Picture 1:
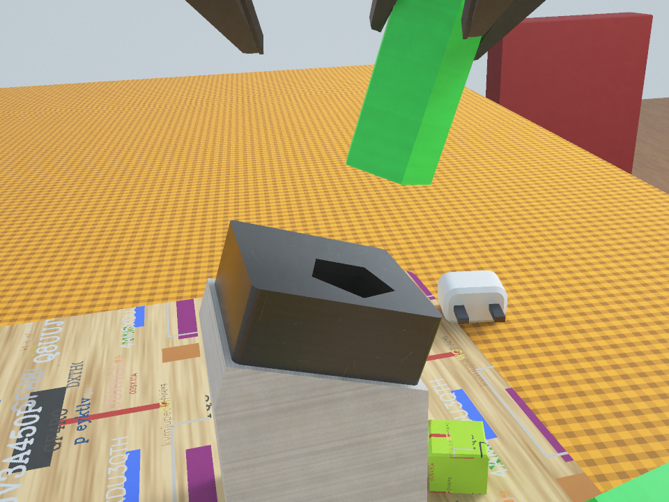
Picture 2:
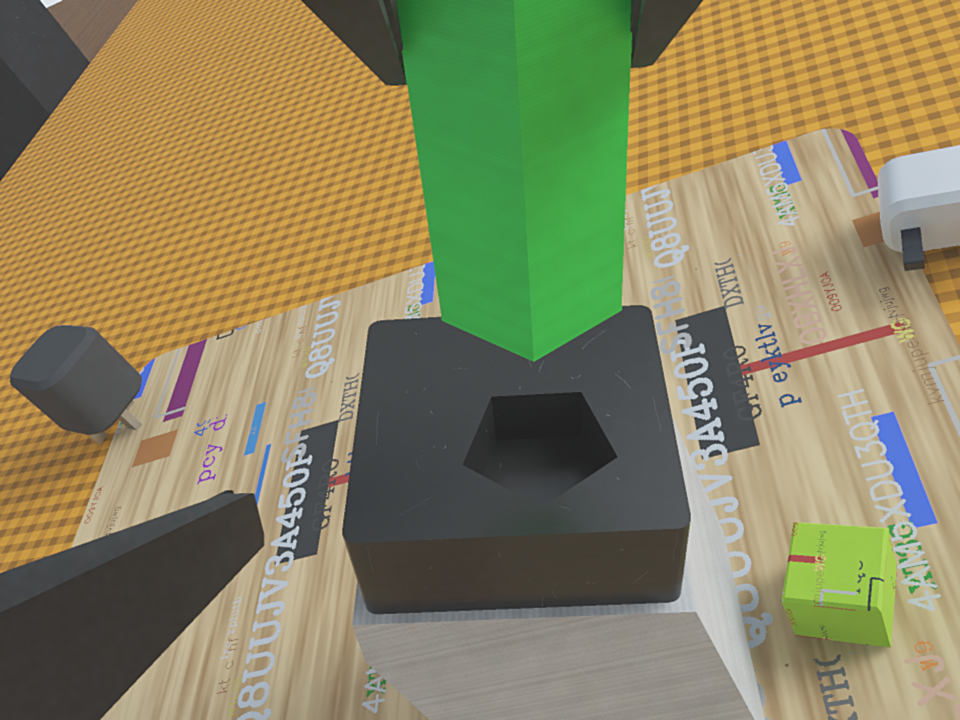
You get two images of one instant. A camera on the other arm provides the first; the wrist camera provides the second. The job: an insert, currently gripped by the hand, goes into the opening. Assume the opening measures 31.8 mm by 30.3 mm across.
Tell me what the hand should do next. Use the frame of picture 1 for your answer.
It's lined up and straight, so slide it straight in.
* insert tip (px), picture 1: (384, 170)
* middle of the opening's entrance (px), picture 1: (350, 277)
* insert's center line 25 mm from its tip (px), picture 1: (407, 98)
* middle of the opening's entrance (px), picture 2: (538, 441)
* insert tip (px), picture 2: (530, 296)
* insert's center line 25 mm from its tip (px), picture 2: (523, 177)
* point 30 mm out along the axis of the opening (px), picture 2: (532, 337)
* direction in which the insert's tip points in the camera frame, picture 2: [0.08, 0.71, 0.70]
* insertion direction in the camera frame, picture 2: [0.08, 0.71, 0.70]
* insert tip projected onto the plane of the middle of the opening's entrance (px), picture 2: (538, 441)
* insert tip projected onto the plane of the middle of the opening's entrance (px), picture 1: (350, 277)
